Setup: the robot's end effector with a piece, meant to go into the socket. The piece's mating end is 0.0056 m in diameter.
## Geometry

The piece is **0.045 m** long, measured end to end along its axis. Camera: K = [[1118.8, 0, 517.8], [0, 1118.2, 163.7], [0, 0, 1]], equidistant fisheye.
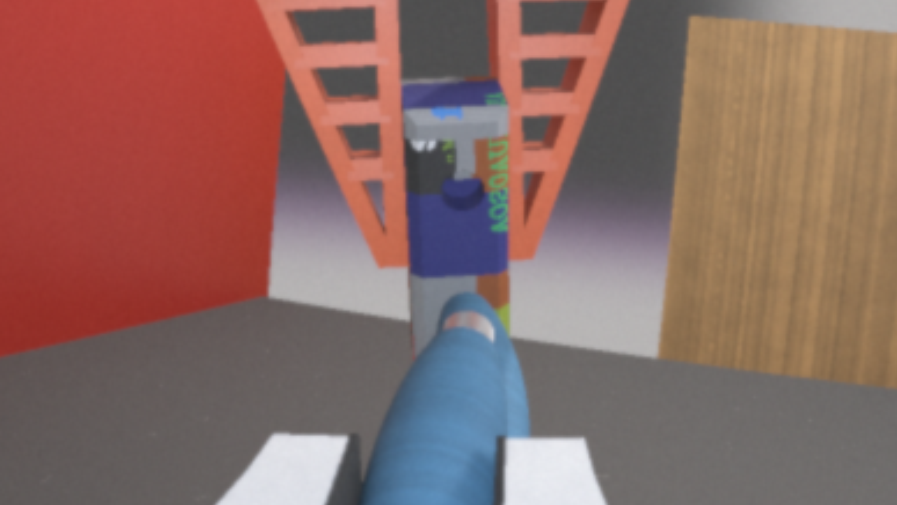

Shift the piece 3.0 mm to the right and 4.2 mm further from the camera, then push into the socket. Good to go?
Not yet. Tilt the piece's tail end 12.1° to the right, pivoting on its tip. Then make that move, and push it straight in.
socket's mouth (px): (463,191)
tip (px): (468,332)
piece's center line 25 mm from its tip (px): (435,476)
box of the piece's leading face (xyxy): [442, 310, 494, 354]
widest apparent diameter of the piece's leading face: 52 px
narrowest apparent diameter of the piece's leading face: 44 px
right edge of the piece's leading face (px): (493,329)
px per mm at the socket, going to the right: 6.8
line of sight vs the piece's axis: 31.6°
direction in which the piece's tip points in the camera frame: [0.08, -0.38, 0.92]
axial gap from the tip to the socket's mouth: 46.4 mm
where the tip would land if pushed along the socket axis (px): (437,170)
